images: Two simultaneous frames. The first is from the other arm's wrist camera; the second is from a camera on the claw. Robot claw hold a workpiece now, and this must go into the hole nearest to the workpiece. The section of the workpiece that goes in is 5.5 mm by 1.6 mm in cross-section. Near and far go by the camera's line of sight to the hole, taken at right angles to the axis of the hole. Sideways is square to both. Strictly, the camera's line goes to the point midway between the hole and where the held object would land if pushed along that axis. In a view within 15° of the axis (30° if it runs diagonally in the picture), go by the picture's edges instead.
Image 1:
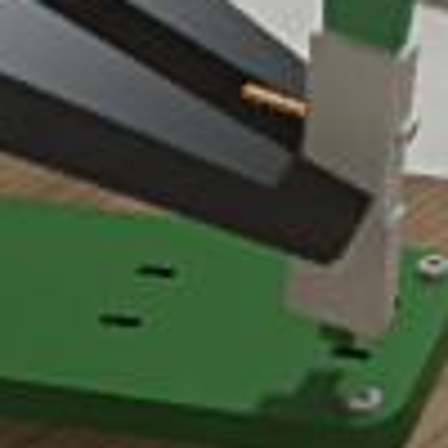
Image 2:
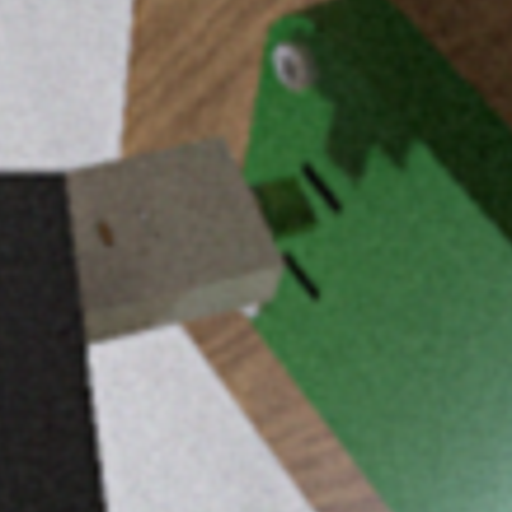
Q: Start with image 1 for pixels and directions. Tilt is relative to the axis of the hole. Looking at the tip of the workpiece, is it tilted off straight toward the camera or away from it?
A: Away
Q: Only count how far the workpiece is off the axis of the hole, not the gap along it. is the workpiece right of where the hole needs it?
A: no
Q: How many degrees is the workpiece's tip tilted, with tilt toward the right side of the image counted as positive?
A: -8°
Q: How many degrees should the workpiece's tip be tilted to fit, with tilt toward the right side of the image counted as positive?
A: 8°
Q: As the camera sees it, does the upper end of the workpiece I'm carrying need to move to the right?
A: No
